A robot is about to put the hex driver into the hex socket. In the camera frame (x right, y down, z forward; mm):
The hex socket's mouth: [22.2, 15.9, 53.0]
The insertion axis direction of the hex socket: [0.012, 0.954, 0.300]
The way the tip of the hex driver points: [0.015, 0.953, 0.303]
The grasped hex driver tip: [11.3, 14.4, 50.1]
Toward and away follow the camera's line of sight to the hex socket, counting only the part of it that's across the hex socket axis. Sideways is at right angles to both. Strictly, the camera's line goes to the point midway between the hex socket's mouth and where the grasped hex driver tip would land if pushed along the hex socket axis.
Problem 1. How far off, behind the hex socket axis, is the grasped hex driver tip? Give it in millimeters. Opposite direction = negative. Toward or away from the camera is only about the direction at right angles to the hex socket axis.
-6.0
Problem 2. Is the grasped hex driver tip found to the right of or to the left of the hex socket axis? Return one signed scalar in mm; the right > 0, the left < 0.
-9.5
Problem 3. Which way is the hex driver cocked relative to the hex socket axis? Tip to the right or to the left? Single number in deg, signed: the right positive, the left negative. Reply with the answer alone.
0
